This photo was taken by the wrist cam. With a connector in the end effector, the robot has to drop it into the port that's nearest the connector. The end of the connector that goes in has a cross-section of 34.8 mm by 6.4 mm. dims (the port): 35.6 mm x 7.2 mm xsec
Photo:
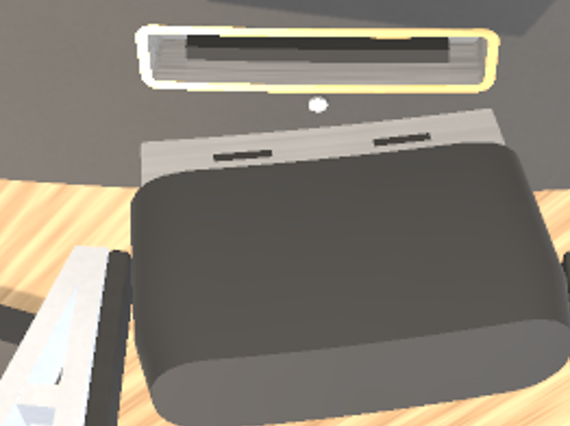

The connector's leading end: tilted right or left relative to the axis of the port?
left
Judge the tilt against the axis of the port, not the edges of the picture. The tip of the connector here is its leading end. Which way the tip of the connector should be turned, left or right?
It should be turned to the right.
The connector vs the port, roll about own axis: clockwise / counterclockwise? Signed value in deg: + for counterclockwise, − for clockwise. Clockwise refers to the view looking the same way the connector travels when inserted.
0
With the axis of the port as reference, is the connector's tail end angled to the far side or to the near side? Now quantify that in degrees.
near side, 4°
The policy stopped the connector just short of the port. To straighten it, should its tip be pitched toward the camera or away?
Its tip should be pitched toward the camera.
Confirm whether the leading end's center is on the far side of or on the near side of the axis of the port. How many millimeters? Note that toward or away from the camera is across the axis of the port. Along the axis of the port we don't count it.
far side, 1.7 mm
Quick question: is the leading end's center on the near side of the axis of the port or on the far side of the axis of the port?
far side
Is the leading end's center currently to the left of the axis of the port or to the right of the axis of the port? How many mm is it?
right, 0.4 mm
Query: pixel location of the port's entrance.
(317, 61)
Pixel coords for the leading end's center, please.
(319, 148)
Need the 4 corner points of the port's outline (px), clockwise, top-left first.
(145, 32), (489, 36), (483, 84), (152, 80)
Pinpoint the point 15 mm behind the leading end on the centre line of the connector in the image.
(341, 261)
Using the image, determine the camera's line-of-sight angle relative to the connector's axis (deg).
45°
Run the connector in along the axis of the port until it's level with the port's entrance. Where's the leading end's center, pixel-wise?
(320, 73)
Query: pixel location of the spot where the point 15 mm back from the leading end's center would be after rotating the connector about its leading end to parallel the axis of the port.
(317, 269)
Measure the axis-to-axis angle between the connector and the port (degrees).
9°
